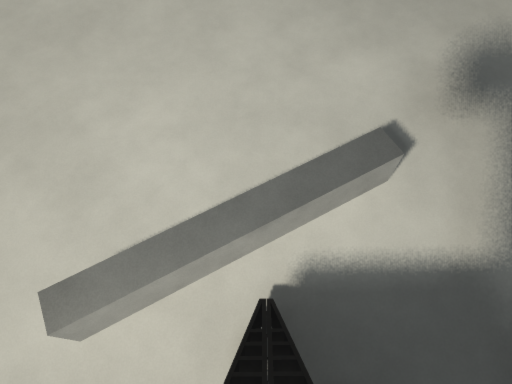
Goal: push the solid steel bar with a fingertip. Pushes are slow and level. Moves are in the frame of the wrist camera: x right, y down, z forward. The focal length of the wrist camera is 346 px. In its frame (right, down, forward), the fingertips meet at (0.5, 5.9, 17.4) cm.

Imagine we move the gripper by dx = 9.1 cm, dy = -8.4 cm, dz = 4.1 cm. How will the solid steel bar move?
It slides along with almost no turn.

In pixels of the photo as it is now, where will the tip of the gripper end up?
(410, 152)

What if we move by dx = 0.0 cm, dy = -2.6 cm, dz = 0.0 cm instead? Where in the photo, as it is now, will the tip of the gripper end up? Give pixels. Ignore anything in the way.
(266, 257)

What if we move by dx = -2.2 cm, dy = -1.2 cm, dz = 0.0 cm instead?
(223, 285)

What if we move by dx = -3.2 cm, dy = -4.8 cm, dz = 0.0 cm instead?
(202, 213)
